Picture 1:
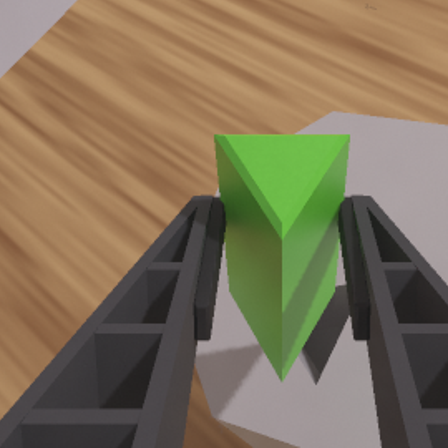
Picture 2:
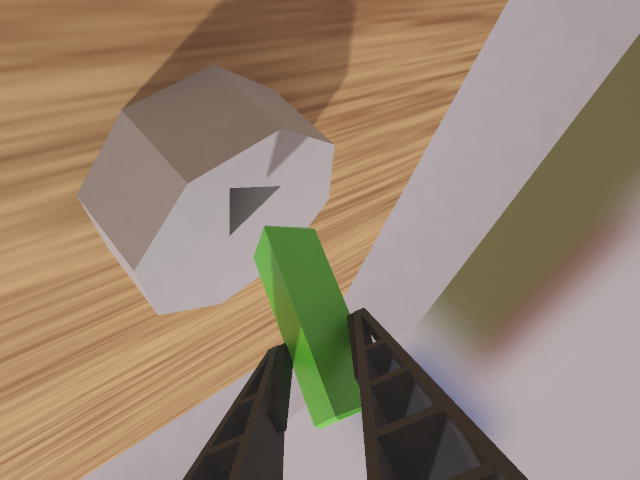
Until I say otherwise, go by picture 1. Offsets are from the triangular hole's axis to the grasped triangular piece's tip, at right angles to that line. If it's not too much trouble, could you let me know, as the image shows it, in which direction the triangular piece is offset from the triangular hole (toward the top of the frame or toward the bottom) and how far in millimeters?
Toward the bottom of the frame, 8.3 mm
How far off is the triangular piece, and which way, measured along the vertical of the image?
8.3 mm toward the bottom
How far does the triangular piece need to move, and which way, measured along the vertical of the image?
8.3 mm toward the top
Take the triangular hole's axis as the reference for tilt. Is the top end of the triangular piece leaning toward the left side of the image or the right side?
Right side
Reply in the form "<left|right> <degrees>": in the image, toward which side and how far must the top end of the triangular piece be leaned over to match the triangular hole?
left 21
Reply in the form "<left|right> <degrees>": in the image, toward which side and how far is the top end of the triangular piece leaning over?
right 21
